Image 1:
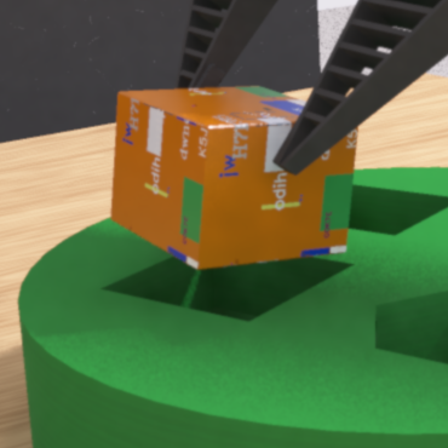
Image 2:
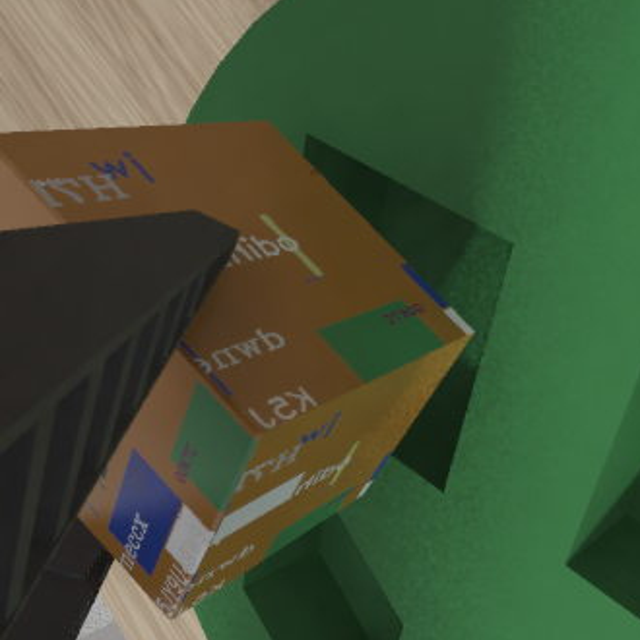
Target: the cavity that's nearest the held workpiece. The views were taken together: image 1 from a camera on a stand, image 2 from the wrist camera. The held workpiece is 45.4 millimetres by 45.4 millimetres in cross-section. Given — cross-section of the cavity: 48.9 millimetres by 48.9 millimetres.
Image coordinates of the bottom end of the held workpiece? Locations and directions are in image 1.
(225, 236)
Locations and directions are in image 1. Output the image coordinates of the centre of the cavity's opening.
(228, 276)
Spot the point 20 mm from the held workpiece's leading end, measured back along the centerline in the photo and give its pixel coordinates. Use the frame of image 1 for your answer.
(230, 163)
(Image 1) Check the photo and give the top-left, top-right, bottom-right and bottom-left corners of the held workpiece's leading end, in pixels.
(110, 220), (248, 207), (345, 253), (197, 270)
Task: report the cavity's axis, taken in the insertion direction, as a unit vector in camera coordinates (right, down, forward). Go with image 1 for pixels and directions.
[0.08, 0.97, 0.23]
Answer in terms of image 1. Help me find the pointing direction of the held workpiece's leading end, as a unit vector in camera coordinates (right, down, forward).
[-0.06, 0.97, 0.23]
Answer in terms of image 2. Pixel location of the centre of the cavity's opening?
(375, 314)
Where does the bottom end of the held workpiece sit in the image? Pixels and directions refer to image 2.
(321, 323)
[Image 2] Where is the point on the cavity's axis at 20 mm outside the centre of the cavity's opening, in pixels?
(273, 333)
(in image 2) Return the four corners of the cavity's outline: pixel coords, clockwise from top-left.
(306, 132), (514, 243), (443, 493), (272, 367)
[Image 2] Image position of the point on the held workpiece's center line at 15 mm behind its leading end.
(240, 352)
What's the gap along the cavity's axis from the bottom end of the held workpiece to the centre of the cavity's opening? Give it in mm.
11.3 mm
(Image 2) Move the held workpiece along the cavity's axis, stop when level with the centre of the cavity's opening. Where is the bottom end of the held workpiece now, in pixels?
(375, 313)
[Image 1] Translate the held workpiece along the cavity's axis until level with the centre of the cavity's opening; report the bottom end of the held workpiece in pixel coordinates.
(227, 276)
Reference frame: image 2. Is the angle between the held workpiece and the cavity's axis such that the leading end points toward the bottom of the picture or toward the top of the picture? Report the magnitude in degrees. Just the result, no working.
8° up
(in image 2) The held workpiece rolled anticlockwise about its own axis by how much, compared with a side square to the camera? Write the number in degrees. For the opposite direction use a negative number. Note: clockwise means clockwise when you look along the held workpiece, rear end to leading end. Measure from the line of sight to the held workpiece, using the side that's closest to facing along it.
+30
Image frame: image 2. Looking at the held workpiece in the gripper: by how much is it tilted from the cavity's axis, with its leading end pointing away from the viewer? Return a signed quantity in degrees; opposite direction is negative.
+1
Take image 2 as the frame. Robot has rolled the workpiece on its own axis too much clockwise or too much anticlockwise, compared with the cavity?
clockwise
